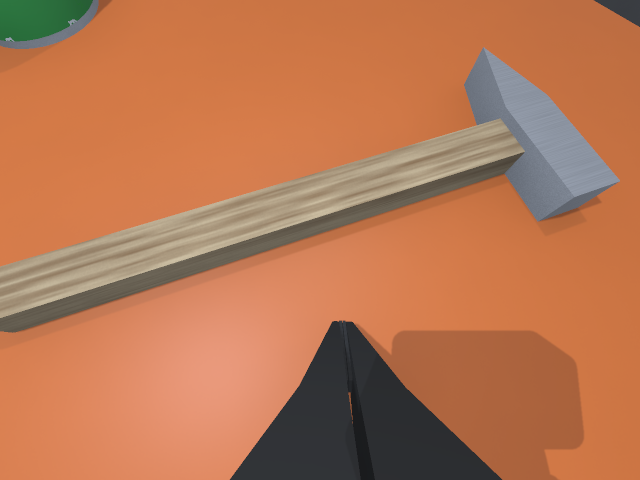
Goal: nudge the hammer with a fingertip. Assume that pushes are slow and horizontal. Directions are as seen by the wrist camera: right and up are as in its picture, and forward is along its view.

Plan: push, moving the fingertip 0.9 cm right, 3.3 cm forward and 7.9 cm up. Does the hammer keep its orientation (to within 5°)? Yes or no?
No
